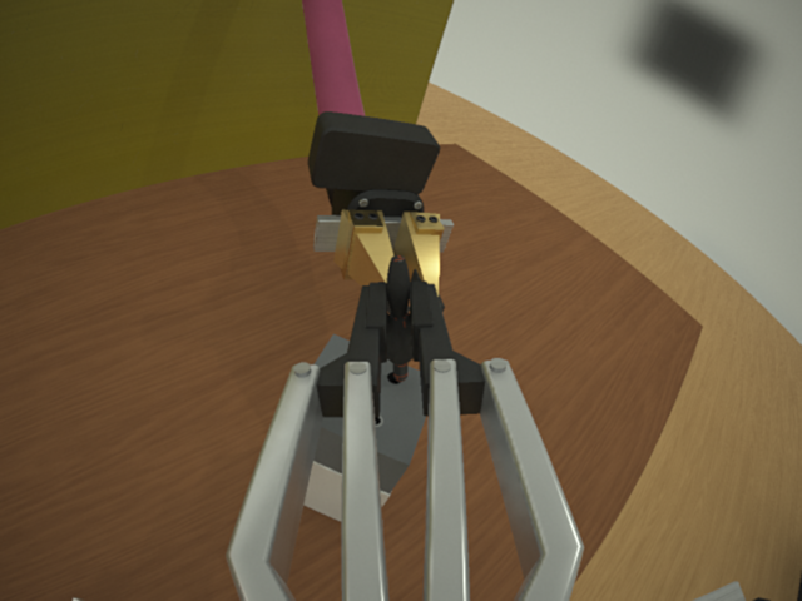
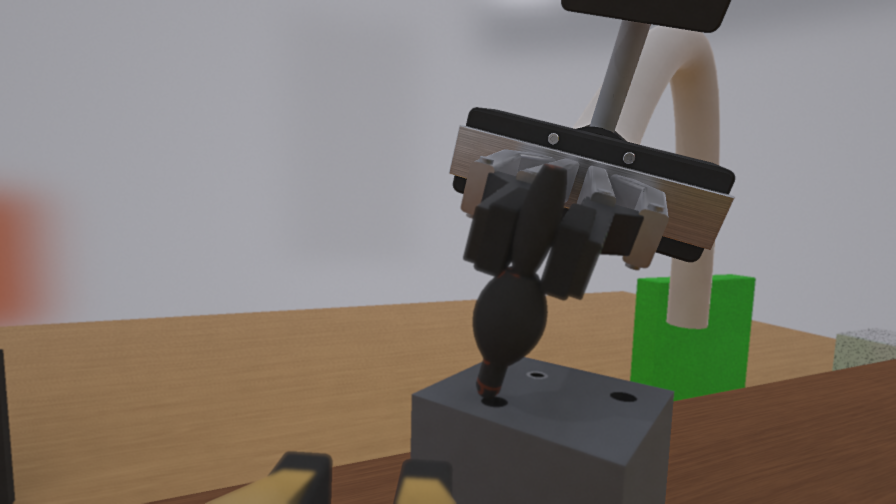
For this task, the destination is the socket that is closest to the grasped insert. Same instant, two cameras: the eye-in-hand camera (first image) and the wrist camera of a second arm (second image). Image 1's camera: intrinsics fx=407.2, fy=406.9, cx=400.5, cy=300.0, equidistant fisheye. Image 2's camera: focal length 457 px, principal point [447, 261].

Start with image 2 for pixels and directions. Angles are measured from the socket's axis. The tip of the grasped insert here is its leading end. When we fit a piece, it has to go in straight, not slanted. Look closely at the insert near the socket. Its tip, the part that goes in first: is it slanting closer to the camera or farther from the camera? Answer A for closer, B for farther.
B
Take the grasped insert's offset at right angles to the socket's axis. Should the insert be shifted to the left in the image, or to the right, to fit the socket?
It should be shifted to the right.
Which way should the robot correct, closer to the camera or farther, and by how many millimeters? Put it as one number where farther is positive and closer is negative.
-1.3 mm
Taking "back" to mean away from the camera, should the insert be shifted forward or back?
forward
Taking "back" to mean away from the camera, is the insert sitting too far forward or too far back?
too far back
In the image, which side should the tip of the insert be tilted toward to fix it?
Right
